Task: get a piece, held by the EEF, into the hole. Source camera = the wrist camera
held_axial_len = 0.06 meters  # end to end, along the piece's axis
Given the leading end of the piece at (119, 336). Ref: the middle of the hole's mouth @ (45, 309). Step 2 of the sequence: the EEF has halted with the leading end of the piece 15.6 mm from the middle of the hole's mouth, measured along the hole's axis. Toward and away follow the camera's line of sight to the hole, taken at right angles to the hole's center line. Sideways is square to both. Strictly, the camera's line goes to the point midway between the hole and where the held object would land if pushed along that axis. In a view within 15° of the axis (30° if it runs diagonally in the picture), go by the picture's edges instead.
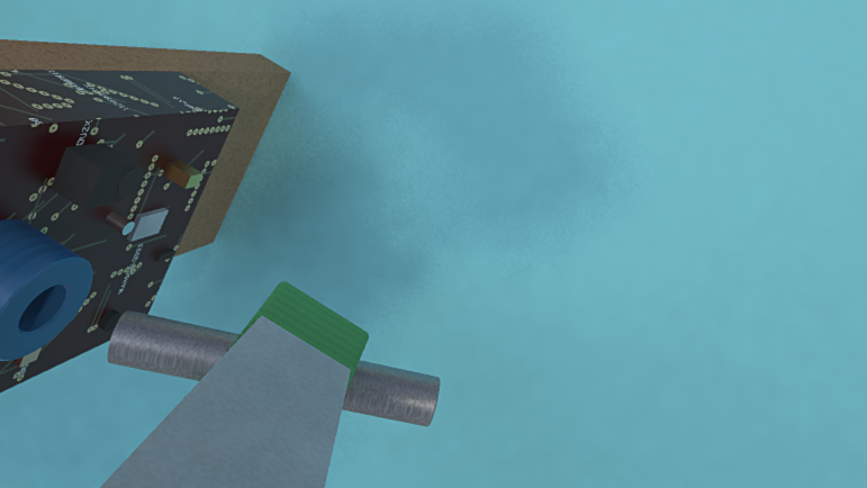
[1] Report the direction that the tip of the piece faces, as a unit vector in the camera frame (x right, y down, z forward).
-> [-0.95, -0.26, -0.19]

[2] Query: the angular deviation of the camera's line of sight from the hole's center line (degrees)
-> 62

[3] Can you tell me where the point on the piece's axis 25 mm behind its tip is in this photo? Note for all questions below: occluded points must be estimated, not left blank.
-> (255, 364)

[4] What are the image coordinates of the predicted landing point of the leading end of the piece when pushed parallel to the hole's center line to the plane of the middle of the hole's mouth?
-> (51, 293)

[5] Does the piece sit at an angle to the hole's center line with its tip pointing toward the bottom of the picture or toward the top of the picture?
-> down

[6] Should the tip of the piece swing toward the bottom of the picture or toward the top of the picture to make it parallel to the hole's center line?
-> up

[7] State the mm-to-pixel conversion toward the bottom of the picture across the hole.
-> 5.9

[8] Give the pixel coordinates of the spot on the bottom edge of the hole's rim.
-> (24, 332)

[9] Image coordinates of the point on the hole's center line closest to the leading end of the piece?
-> (112, 352)

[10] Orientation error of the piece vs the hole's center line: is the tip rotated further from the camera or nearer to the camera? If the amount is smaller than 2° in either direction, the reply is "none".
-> nearer

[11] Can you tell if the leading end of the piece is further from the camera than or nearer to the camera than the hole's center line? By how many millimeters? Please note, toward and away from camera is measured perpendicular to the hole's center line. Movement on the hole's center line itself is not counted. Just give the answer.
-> 2 mm nearer

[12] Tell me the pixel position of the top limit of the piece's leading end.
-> (129, 310)

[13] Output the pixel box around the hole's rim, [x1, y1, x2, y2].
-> [20, 286, 68, 333]

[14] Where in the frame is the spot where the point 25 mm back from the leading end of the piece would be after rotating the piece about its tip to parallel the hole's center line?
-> (230, 407)
